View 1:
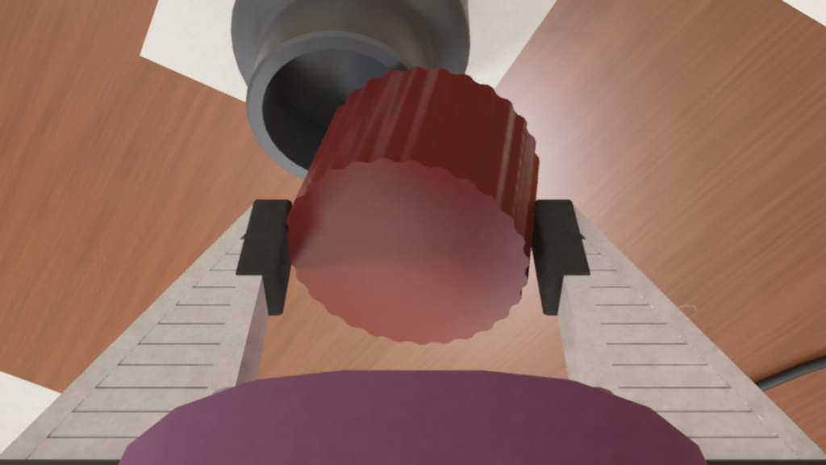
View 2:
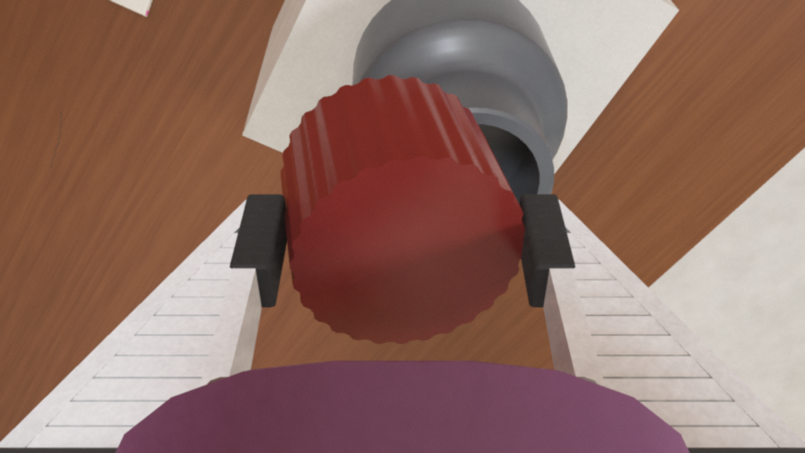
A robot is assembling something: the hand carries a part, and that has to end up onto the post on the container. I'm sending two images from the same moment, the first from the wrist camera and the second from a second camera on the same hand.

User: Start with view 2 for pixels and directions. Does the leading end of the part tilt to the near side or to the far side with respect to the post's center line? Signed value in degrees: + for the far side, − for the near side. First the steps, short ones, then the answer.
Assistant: Leading end at (384, 169)
20 mm back along its center line: (403, 233)
If it were straight, that would be at (385, 232)
The difference has a component of 3.3 px to the far side
At about 4.74 px/mm, that's 3.3 / 4.74 = 0.7 mm
Its rear end leans asin(0.7 / 20) = 2° that way, so its leading end points to the near side
Final answer: -2

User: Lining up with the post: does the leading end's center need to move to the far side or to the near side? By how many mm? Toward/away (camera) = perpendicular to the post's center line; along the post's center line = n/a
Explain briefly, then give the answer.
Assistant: View 2: leading end at (384, 169), post at (469, 185)
View 1: leading end at (431, 162), post at (338, 117)
Let g be the gap along the axis, d the offset away from view 2's camera, and s the offset to the right in view 2
s ≈ -16.2 mm
In view 2 it looks -5.7 mm out along the axis: 0.56 g + 0.83 d + 0.08 s = -5.7
In view 1 it looks 5.0 mm out along the axis: 0.56 g - 0.79 d + 0.24 s = 5.0
Solving: g = 4.3 mm, d = -8.2 mm
Final answer: 8.2 mm to the far side
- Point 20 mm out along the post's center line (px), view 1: (327, 186)
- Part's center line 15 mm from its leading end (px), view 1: (417, 214)
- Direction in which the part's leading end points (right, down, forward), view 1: [0.18, -0.64, 0.75]
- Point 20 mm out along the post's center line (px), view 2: (480, 247)
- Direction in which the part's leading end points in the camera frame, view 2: [-0.18, -0.60, 0.78]
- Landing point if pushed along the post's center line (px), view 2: (384, 157)
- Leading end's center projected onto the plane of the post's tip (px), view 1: (431, 148)

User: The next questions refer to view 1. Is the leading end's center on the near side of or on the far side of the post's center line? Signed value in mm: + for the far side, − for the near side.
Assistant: 5.0

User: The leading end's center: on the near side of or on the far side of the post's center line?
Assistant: Far side

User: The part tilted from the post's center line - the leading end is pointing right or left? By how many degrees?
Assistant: 9 deg right

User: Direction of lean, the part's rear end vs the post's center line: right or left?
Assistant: Left
